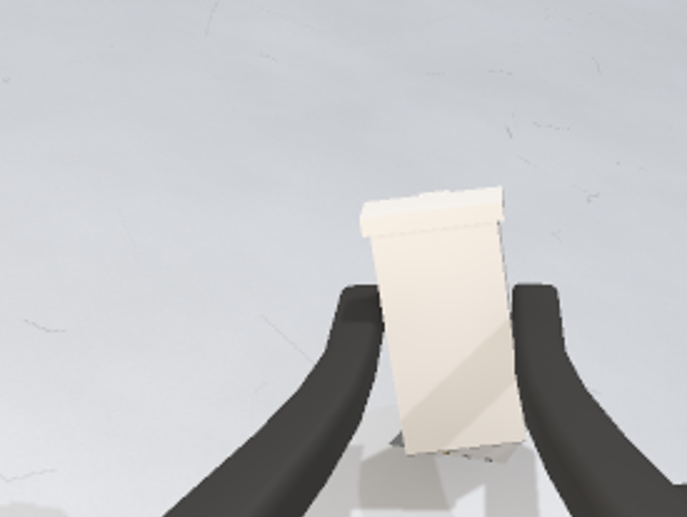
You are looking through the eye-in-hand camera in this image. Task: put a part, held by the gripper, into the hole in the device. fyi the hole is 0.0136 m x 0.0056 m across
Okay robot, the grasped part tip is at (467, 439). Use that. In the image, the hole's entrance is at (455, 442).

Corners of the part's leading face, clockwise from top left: (409, 435), (526, 422), (526, 443), (406, 457)
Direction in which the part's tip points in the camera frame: [0.11, 0.94, 0.32]
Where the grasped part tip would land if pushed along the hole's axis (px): (467, 447)
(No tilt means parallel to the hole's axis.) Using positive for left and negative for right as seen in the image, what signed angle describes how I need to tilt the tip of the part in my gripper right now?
7°
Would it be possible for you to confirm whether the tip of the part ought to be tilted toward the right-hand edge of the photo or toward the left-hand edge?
It ought to be tilted toward the left-hand edge.
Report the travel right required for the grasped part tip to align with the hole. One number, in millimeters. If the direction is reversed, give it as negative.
-1
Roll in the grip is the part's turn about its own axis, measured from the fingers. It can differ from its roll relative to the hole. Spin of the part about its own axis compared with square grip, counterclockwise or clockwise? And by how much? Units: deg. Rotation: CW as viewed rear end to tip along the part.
Clockwise, 1°
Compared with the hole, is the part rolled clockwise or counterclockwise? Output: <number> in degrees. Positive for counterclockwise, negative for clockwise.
19
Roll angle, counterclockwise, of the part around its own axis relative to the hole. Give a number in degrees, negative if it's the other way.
19
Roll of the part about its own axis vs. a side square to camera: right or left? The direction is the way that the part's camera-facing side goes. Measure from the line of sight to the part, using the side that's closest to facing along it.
Left
